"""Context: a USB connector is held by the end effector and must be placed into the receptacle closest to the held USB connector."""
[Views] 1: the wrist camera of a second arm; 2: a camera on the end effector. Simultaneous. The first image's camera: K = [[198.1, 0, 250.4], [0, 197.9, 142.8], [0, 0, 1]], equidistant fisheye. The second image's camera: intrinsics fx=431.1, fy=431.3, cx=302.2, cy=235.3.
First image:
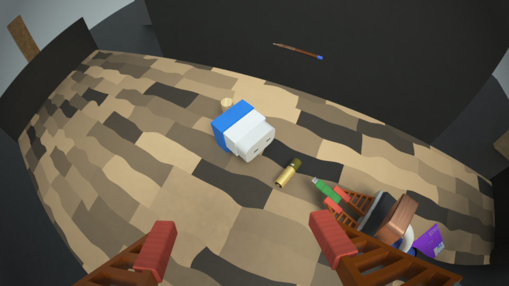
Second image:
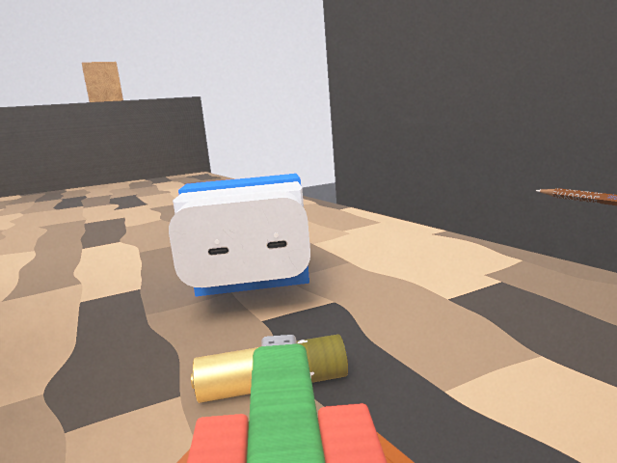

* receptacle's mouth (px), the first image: (268,139)
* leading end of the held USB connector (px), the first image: (313,178)
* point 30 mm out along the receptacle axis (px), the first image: (284,152)
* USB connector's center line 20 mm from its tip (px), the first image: (324,188)
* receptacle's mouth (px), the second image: (277,244)
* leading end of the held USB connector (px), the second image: (278,339)
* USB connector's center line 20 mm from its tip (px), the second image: (281,389)
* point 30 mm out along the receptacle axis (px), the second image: (280,265)
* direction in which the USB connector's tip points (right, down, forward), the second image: [-0.08, -0.26, 0.96]
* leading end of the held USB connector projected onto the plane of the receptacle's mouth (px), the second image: (270,247)
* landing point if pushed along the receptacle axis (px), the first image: (266,141)
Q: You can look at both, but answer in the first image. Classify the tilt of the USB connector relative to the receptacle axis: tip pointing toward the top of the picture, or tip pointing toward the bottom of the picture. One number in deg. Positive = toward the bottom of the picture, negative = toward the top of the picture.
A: -1.6
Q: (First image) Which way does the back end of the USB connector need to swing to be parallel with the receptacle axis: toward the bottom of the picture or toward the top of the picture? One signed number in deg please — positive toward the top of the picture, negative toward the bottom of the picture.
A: +1.6
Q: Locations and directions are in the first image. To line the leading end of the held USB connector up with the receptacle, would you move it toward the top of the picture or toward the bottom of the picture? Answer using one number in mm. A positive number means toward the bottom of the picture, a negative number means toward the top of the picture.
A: -3.1
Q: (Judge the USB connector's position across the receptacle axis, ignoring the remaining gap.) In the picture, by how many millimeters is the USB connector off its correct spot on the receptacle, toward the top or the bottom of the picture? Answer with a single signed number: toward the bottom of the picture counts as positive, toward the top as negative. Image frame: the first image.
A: +3.1 mm
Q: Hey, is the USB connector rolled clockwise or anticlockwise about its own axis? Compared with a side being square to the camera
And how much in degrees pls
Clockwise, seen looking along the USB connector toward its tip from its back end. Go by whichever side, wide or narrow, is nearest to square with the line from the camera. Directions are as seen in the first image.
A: Hard to tell from this view: somewhere between 91.0° clockwise and 17.0° clockwise. I'd look again from closer, or from another side.
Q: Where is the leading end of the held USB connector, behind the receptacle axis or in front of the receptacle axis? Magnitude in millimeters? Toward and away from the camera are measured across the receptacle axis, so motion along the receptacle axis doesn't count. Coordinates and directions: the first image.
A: 0.7 mm in front
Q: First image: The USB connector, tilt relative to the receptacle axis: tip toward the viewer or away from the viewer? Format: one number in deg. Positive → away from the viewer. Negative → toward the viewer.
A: -0.7
